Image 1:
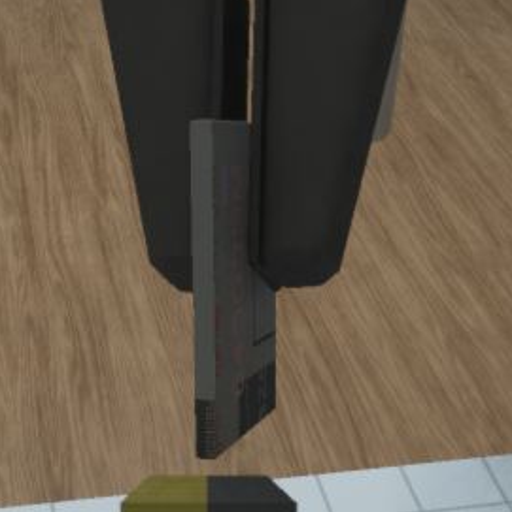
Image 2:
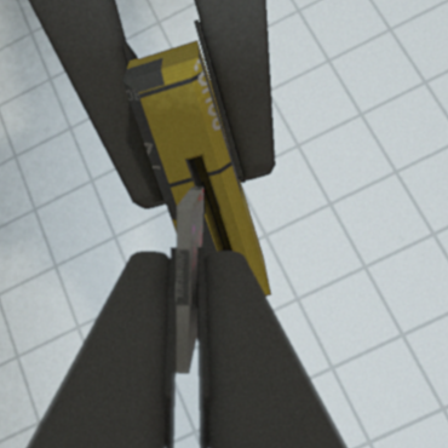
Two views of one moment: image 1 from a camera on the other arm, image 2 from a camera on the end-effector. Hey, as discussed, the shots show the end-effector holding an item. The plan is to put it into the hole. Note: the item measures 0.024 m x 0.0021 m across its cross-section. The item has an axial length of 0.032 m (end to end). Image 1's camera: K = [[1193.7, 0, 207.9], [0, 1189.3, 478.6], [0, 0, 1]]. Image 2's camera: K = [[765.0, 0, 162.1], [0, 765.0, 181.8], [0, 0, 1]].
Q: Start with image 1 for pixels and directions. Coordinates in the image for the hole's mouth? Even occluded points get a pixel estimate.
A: x=197, y=482
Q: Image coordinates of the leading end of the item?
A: x=239, y=432
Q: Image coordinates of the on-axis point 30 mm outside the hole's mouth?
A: x=197, y=197
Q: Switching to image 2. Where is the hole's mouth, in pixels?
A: x=214, y=217
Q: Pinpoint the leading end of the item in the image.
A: x=196, y=252
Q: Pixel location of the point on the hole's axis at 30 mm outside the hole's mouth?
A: x=220, y=298
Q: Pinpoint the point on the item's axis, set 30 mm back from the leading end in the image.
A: x=184, y=288
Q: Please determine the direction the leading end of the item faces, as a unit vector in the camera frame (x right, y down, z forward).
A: [0.11, -0.08, 0.99]
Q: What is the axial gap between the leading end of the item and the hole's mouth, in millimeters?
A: 5 mm
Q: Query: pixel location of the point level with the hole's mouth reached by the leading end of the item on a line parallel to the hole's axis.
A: x=196, y=239
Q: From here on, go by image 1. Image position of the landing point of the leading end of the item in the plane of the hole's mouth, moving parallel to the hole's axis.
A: x=239, y=482
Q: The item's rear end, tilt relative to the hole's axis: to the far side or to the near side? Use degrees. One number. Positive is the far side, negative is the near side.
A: -17
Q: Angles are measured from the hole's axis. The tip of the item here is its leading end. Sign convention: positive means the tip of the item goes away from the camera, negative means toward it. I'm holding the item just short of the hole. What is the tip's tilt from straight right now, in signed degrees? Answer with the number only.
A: 17
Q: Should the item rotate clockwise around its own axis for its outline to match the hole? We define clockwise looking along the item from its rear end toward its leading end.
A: no
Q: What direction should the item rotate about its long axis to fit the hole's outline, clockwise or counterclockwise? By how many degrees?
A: counterclockwise, 17 degrees
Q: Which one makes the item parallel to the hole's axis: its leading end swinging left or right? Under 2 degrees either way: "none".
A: none
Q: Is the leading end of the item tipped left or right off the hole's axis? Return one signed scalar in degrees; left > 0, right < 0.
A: -1
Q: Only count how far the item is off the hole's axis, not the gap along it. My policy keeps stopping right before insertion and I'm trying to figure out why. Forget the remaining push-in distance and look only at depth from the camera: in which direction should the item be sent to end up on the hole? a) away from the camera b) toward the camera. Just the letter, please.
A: b
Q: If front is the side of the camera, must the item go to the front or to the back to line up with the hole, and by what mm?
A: To the front, 3 mm.
